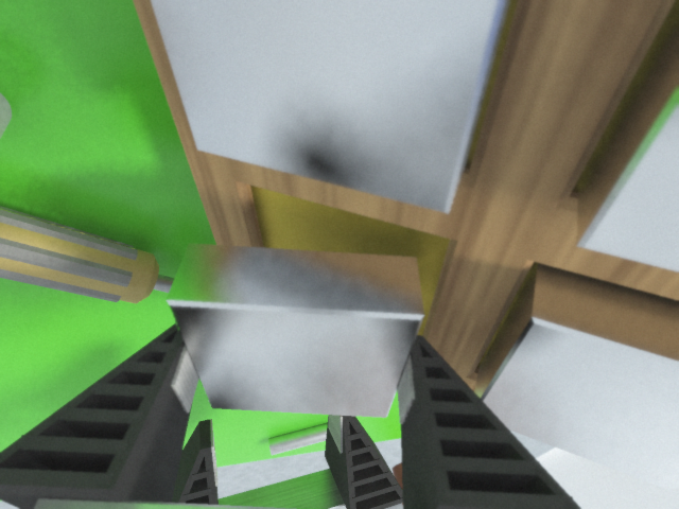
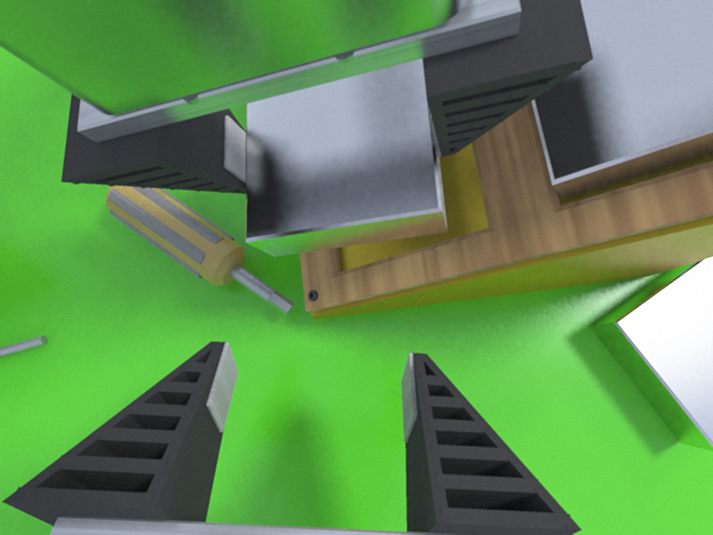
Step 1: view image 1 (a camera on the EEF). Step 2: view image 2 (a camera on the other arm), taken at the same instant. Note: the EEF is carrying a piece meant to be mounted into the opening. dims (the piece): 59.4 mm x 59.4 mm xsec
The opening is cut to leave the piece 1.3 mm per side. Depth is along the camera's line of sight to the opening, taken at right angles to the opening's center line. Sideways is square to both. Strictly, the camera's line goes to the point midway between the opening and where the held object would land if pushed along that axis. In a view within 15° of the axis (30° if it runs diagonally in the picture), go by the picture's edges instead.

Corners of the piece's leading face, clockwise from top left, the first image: [193, 243], [412, 256], [382, 363], [225, 354]
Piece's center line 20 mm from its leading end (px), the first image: [297, 371]
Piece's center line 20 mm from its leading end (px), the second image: [331, 133]
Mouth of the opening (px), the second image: [389, 172]

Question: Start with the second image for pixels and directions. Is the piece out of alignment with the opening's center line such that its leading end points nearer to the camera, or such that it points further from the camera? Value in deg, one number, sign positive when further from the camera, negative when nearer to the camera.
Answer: +14

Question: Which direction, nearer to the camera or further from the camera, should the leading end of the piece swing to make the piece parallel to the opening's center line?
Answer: Nearer
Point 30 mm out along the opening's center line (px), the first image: [300, 357]

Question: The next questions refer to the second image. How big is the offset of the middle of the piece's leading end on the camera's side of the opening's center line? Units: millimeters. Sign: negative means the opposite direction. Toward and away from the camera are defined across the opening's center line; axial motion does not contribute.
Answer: -4.0

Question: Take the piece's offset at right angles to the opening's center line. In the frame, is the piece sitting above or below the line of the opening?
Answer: Below

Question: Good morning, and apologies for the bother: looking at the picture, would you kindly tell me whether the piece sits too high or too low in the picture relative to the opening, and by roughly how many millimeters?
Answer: Too low, by 3.6 mm
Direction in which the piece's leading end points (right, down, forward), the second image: [0.28, 0.20, 0.94]
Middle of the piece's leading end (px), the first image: [304, 313]
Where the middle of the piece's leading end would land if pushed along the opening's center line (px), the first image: [324, 276]
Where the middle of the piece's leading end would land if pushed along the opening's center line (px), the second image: [377, 176]
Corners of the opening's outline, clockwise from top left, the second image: [318, 132], [451, 56], [486, 226], [335, 272]

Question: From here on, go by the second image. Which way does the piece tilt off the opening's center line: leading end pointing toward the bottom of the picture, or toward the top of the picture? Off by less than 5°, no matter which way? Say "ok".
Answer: Down

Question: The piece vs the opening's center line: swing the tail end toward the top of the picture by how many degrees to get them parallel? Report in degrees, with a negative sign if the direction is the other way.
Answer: -15
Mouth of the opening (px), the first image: [339, 281]
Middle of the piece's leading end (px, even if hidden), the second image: [351, 163]

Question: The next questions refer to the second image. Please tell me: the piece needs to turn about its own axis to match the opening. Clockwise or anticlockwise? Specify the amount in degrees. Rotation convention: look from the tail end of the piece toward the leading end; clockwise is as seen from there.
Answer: Anticlockwise, 3°

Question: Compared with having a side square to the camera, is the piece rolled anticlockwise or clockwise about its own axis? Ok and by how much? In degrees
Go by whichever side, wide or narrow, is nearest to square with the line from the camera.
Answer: Clockwise, 27°
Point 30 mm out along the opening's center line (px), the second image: [337, 143]
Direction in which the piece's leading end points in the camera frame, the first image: [0.03, -0.73, 0.69]
